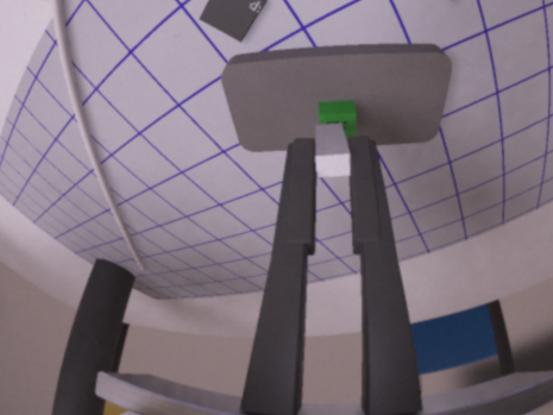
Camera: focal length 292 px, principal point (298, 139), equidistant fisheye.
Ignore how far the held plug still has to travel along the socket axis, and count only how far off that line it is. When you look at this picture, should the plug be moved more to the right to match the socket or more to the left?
right
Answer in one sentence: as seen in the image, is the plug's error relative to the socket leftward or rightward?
Its error is leftward.
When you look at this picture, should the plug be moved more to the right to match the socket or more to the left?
right
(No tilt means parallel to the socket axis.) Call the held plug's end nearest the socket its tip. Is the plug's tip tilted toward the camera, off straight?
No.
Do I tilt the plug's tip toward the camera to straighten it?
Yes.
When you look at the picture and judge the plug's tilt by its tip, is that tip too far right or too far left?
The tip is too far left.
